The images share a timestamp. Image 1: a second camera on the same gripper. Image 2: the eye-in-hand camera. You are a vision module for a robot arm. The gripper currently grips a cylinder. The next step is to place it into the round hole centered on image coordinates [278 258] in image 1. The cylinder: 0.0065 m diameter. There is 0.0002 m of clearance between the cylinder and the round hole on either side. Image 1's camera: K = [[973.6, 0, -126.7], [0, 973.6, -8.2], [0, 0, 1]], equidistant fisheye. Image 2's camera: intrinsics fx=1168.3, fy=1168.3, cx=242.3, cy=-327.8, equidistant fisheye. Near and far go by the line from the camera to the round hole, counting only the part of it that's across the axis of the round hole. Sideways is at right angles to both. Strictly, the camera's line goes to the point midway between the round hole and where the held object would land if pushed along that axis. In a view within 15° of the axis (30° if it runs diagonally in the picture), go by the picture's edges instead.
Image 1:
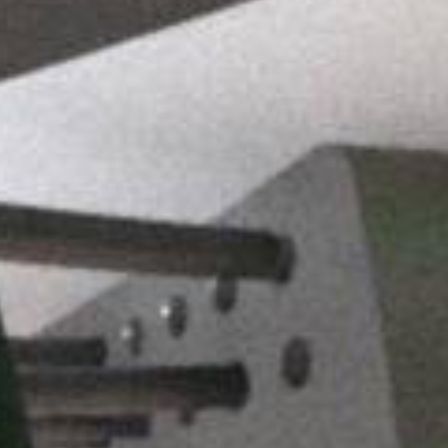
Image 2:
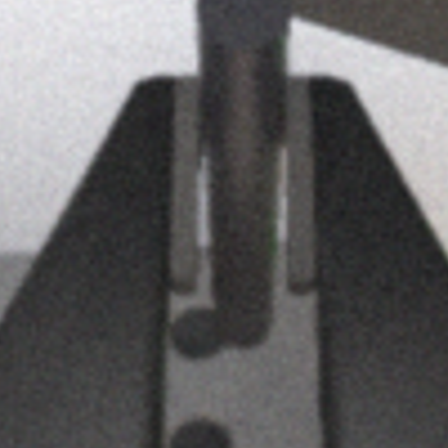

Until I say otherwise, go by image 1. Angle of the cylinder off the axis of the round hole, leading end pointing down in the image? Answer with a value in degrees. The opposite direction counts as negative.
+2.4

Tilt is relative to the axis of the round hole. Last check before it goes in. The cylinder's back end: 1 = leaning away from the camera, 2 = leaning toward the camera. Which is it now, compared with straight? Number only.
2

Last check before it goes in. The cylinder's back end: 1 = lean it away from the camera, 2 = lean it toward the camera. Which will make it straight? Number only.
1

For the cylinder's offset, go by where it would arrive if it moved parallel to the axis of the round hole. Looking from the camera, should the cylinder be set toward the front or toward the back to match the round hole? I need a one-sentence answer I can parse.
It should be set toward the back.

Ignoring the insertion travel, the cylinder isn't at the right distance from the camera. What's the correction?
Move it farther from the camera.
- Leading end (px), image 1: x=264, y=255
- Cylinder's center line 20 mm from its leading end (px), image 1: x=138, y=245
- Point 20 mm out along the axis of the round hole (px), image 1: x=150, y=256
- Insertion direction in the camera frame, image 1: [0.97, 0.13, 0.19]
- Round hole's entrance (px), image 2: x=197, y=330
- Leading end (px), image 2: x=242, y=322
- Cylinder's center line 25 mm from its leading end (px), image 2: x=242, y=239
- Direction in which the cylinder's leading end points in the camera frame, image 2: [0.00, 0.77, 0.63]
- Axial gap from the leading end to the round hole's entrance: 6.9 mm
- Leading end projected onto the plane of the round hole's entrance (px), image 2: x=251, y=340
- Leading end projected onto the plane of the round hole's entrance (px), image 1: x=306, y=255
